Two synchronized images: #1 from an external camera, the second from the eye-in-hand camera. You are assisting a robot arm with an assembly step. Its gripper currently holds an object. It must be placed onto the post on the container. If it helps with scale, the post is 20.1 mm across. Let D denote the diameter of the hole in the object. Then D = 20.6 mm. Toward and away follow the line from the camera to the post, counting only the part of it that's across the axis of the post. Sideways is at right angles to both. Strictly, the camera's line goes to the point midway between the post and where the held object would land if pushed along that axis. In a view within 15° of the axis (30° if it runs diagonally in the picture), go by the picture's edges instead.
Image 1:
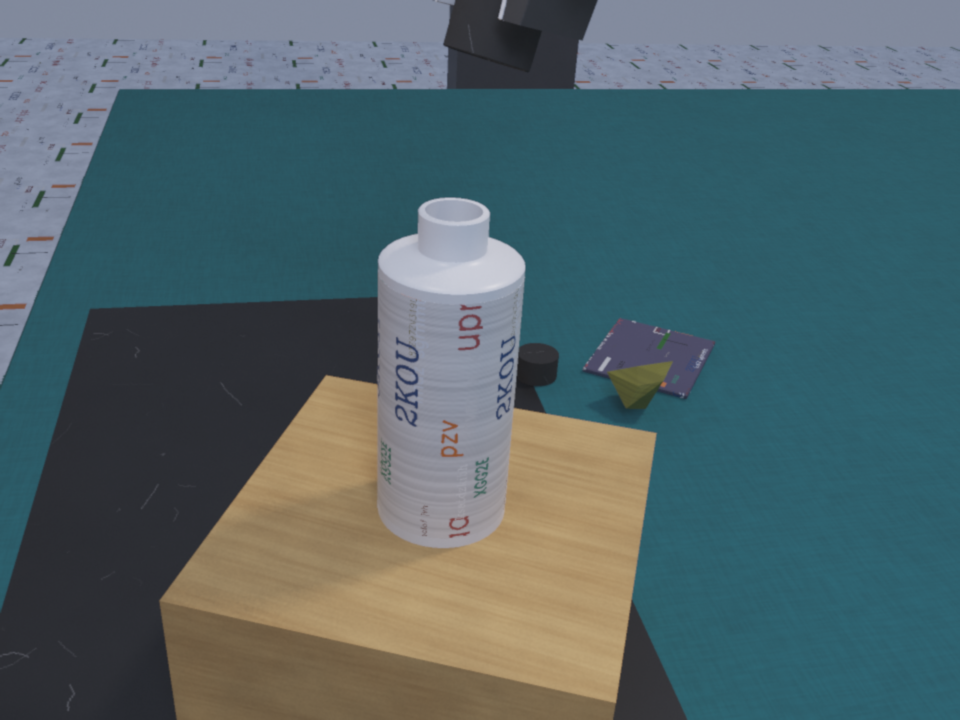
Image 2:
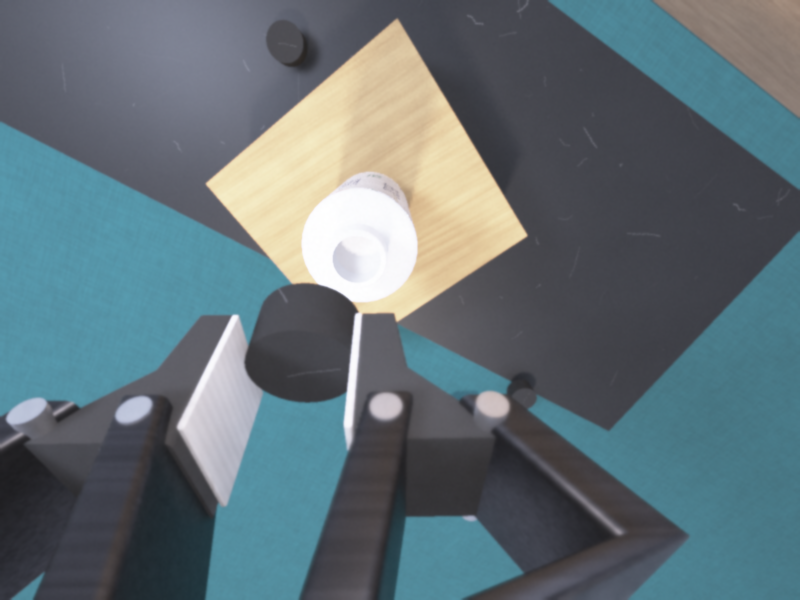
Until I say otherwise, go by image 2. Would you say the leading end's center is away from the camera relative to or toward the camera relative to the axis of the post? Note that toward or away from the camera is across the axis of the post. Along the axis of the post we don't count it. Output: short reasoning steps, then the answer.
Image 2: leading end at [311, 320], post at [356, 260]
Image 1: leading end at [486, 59], post at [454, 210]
Let g be the gap along the axis, d the offset away from image 2's camera, and s the offset to the right in image 2
s ≈ -5.8 mm
In image 2 it looks 16.6 mm out along the axis: 0.28 g + 0.96 d + 0.07 s = 16.6
In image 1 it looks 38.8 mm out along the axis: 0.93 g + 0.12 d + 0.35 s = 38.8
Solving: g = 43.2 mm, d = 5.1 mm
Answer: away

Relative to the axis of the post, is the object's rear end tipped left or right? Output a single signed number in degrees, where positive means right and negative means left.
8

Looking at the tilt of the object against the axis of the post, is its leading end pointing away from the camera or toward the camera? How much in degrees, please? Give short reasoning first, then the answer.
If it were straight, the object would be seen about 27° from end-on
It's seen about 45° from end-on
Its rear end leans 45 - 27 = 18° away from the camera, so its leading end points toward the camera
Answer: toward, 18°
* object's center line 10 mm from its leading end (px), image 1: [497, 19]
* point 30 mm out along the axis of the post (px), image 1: [458, 104]
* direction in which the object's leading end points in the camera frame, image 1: [-0.29, 0.92, 0.26]
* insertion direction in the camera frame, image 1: [-0.05, 0.86, 0.50]
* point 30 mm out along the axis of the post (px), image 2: [347, 291]
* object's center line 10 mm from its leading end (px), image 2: [305, 353]
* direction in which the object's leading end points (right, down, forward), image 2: [-0.03, -0.67, 0.75]
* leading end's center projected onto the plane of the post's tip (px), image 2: [335, 267]
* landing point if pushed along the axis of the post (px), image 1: [477, 217]
